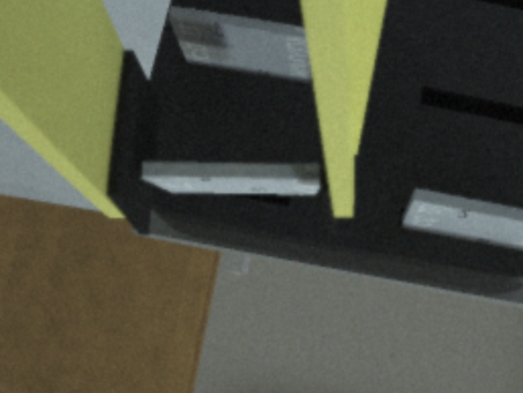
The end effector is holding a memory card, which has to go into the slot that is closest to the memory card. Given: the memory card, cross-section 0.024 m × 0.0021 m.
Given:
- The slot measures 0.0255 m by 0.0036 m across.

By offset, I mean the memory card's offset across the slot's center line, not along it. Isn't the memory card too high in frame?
No
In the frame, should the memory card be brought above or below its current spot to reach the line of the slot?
Above
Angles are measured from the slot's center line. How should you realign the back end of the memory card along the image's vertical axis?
Tilt it up
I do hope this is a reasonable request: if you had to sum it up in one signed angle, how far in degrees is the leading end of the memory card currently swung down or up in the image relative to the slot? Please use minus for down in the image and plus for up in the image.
+9°
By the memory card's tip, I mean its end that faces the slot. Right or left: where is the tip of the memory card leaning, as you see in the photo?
left
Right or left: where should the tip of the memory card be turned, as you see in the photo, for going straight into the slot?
right
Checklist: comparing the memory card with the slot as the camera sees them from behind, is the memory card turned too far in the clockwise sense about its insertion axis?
No
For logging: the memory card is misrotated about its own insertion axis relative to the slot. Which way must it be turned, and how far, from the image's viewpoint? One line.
clockwise 10 degrees
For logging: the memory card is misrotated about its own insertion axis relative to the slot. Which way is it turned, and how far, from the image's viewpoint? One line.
counterclockwise 10 degrees
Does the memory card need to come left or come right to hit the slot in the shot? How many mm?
Left, 5 mm
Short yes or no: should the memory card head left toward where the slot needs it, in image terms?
Yes
